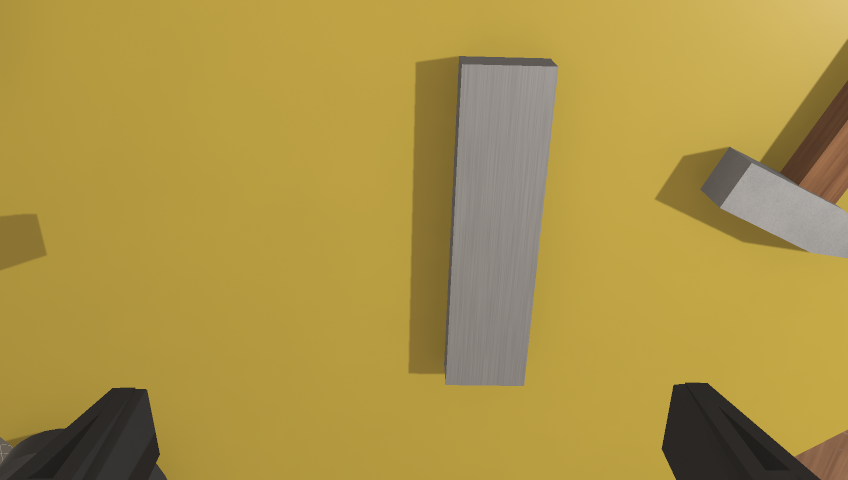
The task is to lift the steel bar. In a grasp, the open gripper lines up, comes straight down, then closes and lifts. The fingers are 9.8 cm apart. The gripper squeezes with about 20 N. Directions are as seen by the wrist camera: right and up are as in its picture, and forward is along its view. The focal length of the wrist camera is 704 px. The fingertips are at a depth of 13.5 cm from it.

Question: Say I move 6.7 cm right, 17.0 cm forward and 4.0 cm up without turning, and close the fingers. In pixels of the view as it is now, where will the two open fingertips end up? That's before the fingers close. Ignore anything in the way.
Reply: (459, 228) and (685, 227)

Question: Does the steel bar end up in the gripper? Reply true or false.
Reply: false
